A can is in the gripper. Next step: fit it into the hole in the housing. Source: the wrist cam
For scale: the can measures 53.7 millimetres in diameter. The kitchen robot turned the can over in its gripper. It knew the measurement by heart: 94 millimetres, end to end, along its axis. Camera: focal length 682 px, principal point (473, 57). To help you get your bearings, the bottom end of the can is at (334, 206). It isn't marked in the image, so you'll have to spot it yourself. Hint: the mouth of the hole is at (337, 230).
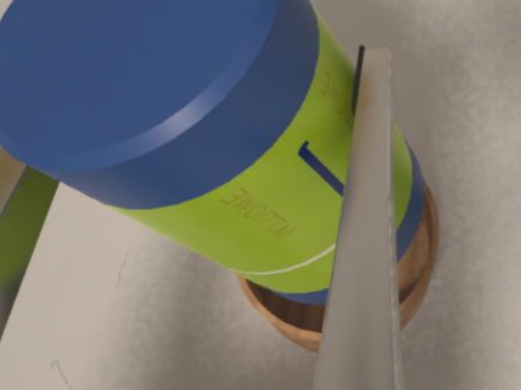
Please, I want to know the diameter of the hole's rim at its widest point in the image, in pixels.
200 px
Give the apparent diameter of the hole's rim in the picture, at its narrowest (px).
186 px
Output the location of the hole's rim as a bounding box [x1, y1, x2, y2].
[238, 141, 433, 333]
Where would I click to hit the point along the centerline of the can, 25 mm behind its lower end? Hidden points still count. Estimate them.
(296, 172)
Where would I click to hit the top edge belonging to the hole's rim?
(346, 141)
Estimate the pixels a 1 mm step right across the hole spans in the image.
3.1
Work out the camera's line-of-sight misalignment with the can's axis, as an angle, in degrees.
30°
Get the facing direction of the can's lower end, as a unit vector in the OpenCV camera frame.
[0.20, 0.52, 0.83]
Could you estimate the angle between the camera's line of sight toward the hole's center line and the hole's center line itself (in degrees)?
15°
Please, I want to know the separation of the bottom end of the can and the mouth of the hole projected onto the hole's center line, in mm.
37 mm
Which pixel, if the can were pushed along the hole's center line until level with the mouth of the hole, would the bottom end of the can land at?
(342, 239)
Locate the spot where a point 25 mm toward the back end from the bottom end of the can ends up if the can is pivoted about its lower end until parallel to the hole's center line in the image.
(326, 177)
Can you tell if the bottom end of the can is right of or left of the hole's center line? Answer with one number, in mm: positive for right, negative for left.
2
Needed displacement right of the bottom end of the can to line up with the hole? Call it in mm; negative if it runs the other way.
-2
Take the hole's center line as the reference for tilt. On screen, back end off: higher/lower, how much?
Higher, 3°
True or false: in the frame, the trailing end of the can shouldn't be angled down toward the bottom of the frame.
False
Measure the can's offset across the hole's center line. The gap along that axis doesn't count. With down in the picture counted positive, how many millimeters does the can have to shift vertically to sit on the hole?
-3 mm
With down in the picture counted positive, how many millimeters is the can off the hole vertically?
3 mm
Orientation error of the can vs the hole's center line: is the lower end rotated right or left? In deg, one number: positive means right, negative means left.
18
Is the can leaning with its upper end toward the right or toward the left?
Its upper end is leaning toward the left.
